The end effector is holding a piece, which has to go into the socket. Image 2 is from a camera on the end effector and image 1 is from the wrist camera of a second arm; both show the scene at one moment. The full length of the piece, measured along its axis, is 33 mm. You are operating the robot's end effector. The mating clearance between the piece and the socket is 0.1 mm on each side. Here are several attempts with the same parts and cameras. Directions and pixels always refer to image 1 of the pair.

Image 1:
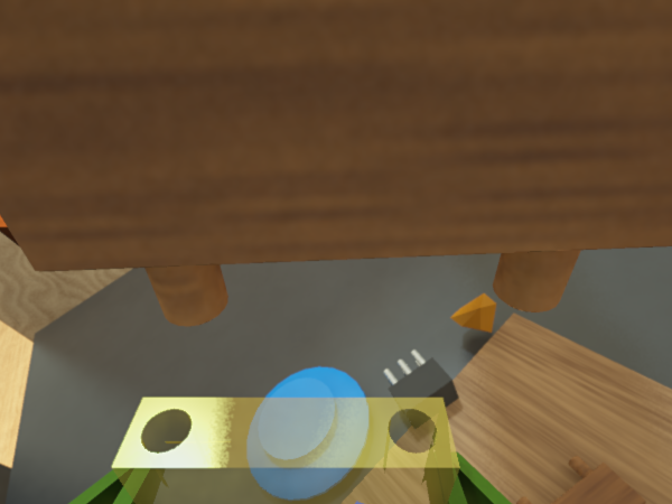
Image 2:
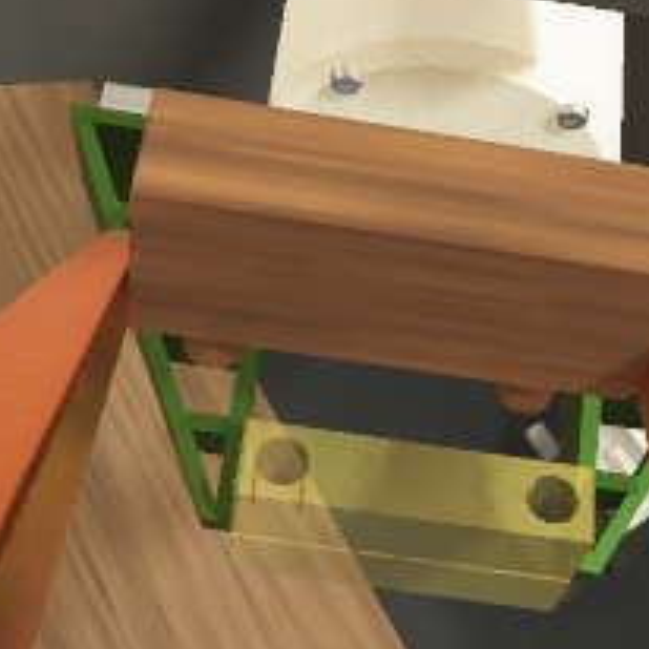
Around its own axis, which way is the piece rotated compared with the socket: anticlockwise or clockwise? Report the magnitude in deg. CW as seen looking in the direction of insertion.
Anticlockwise, 1.4°
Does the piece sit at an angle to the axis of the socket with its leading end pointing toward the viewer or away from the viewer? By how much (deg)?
Away, 1.1°
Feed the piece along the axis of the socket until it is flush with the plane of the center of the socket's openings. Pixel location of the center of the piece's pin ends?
x=355, y=428
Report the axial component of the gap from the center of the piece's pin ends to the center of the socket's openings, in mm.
24.9 mm

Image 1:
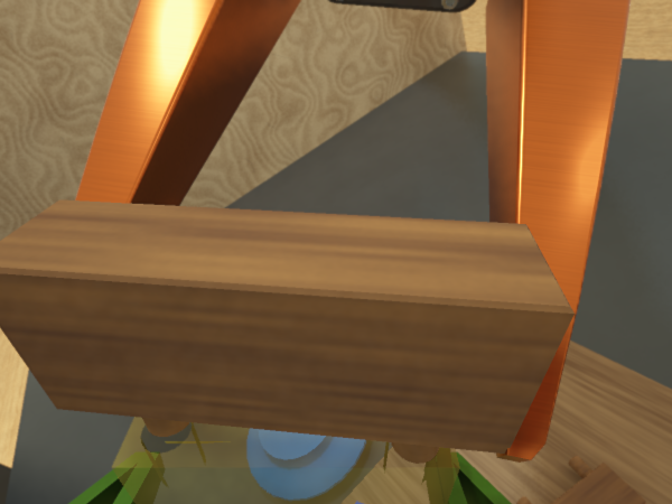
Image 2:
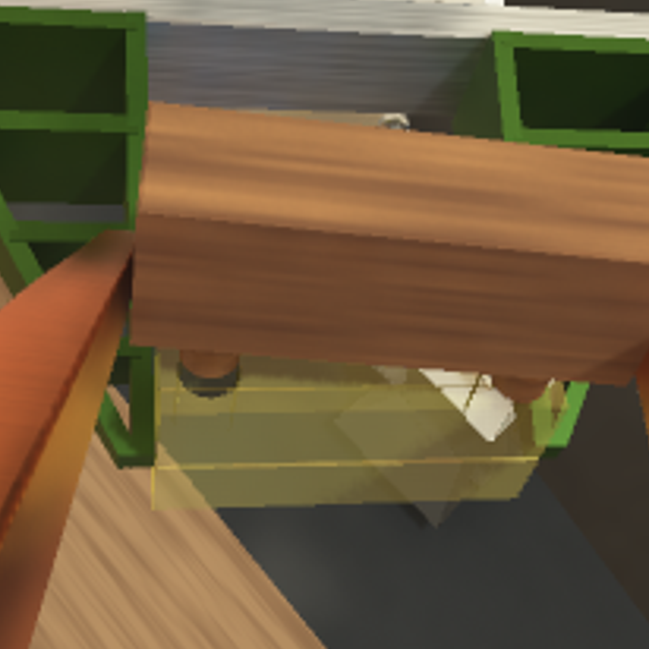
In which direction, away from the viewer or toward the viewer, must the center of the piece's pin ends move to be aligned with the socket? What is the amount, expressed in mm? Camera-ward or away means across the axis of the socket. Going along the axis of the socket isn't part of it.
Away, 0.1 mm
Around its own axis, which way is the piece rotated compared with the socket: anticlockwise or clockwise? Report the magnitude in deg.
Clockwise, 6.1°
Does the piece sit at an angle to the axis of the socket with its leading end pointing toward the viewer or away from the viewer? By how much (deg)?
0.0°
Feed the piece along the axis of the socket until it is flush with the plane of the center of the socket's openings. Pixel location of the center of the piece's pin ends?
x=289, y=430
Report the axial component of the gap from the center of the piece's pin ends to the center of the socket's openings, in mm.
0.2 mm

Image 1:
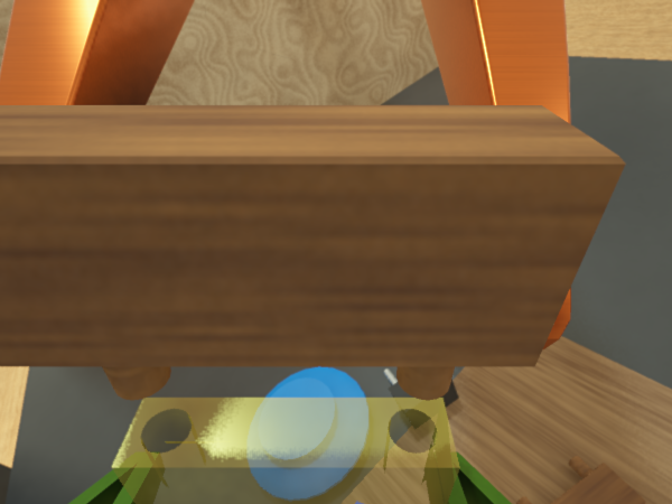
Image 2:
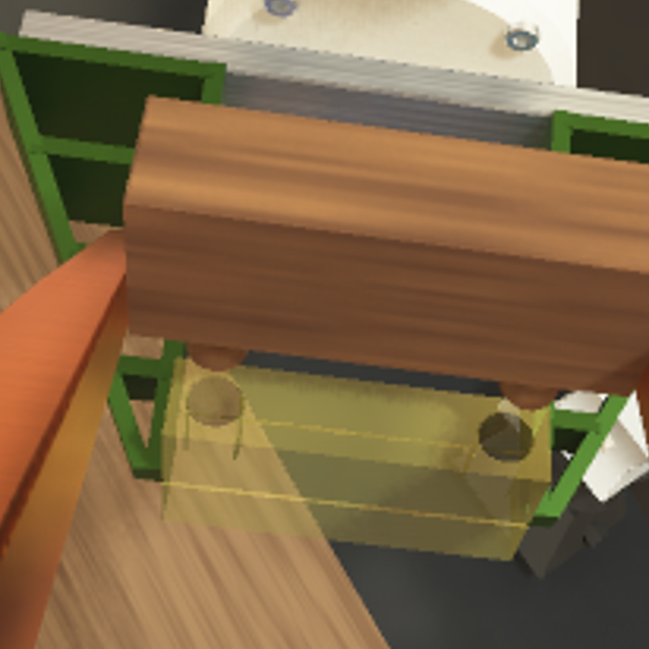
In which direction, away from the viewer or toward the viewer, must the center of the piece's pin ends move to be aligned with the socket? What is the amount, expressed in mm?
0.0 mm
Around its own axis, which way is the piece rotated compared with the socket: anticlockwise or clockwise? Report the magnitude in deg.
0.0°
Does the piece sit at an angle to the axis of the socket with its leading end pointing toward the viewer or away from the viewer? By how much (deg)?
0.0°
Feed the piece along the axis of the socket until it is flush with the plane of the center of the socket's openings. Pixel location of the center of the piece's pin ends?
x=289, y=429
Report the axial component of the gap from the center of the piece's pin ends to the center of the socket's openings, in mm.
11.4 mm

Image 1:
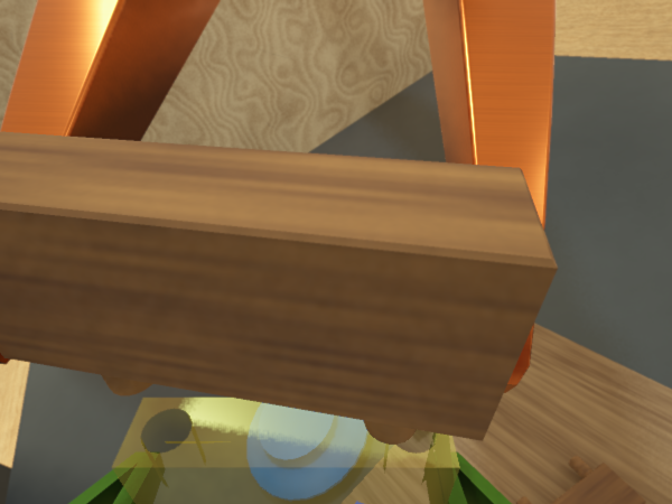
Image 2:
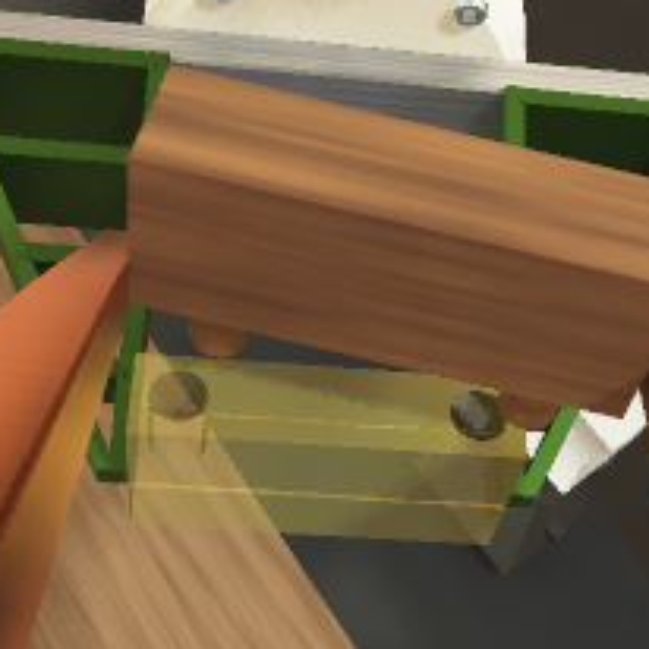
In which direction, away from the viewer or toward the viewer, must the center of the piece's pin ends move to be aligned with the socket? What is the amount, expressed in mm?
Toward, 1.1 mm
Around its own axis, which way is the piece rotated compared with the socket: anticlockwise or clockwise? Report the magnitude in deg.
Clockwise, 11.1°
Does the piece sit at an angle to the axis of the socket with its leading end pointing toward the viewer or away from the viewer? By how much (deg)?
Away, 2.4°
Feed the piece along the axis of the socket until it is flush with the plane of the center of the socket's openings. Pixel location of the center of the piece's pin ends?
x=262, y=429
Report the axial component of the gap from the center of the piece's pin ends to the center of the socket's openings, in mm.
7.6 mm
